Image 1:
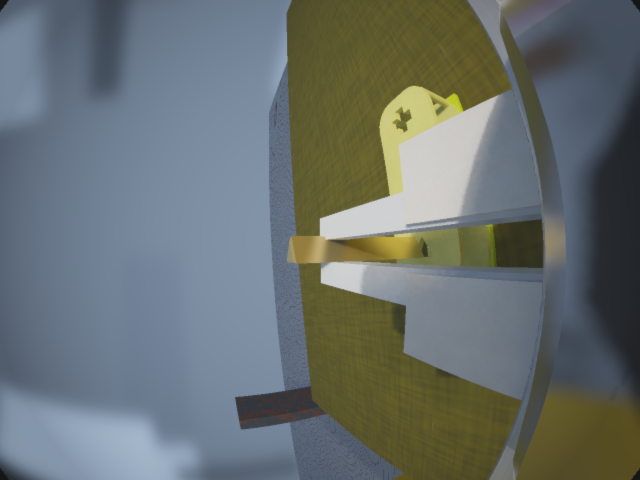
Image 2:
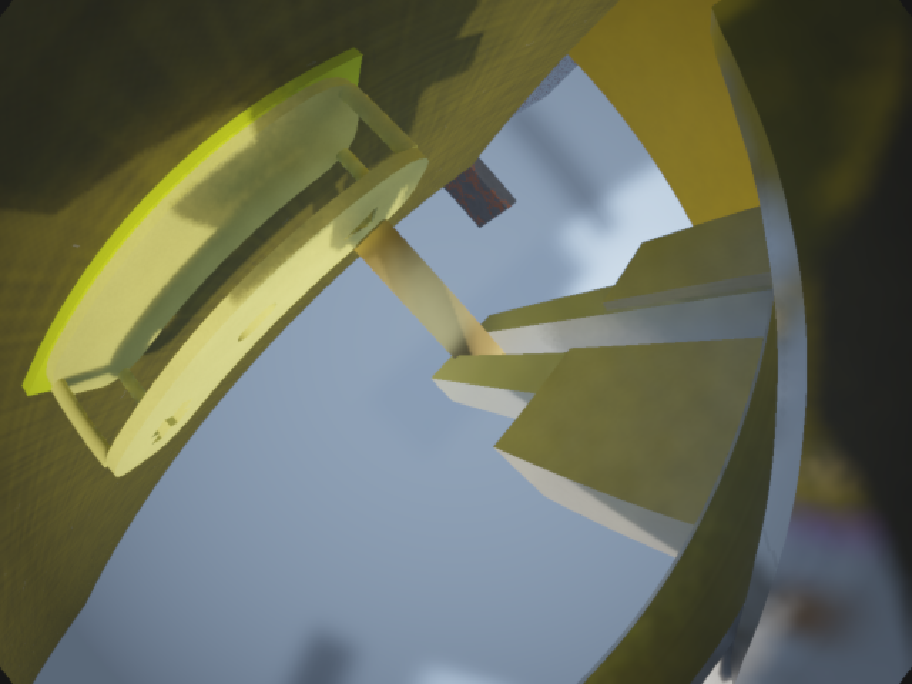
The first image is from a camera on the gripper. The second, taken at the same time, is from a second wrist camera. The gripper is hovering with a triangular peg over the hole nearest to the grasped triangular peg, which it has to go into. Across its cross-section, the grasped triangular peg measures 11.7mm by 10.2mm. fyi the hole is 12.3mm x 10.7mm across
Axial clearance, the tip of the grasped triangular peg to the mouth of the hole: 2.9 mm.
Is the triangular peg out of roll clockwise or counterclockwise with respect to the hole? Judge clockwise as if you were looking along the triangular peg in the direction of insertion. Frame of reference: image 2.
Clockwise
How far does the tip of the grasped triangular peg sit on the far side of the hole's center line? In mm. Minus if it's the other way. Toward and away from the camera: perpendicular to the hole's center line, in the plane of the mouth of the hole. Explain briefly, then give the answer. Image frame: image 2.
Image 2: tip at [371, 232], hole at [364, 223]
Image 1: tip at [416, 250], hole at [422, 249]
Let g be the gap along the axis, d the offset away from image 2's camera, and s the offset to the right in image 2
s ≈ -0.3 mm
In image 2 it looks 3.1 mm out along the axis: 0.98 g + 0.19 d = 3.1
In image 1 it looks 3.0 mm out along the axis: 0.69 g + 0.68 d - 0.25 s = 3.0
Solving: g = 2.9 mm, d = 1.4 mm
Answer: +1.4
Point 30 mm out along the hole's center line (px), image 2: [438, 305]
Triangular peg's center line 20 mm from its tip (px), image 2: [420, 286]
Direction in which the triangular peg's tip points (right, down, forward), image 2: [-0.65, -0.72, -0.24]
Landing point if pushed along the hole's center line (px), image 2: [364, 224]
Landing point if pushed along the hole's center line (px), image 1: [420, 250]
